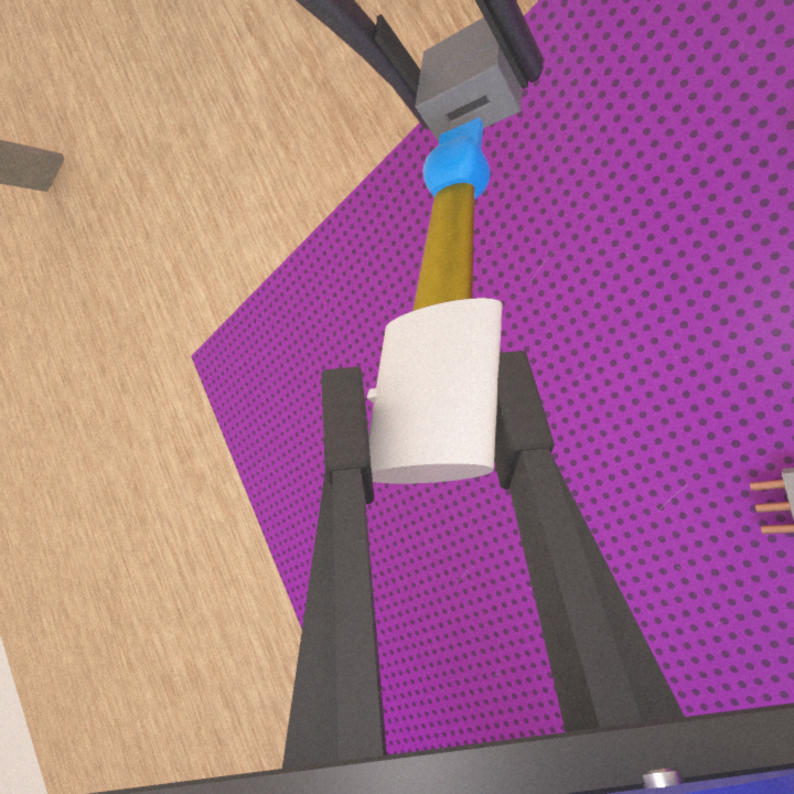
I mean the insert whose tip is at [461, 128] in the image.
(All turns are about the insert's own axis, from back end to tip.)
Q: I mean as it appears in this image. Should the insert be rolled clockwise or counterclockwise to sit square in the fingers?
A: Clockwise
